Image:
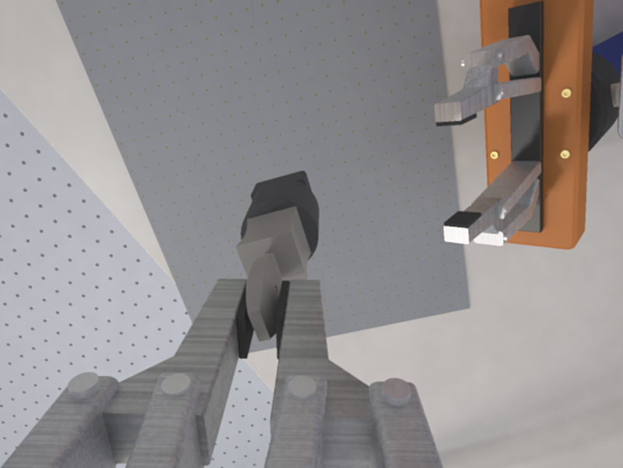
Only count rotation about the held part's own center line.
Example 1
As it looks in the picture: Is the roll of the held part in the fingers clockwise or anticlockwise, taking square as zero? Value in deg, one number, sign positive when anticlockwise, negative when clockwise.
16

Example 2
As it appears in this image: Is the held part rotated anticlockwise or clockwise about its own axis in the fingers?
anticlockwise

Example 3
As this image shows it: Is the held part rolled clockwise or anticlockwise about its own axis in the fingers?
anticlockwise

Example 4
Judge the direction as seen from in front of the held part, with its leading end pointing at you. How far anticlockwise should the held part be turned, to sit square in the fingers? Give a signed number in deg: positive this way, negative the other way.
16
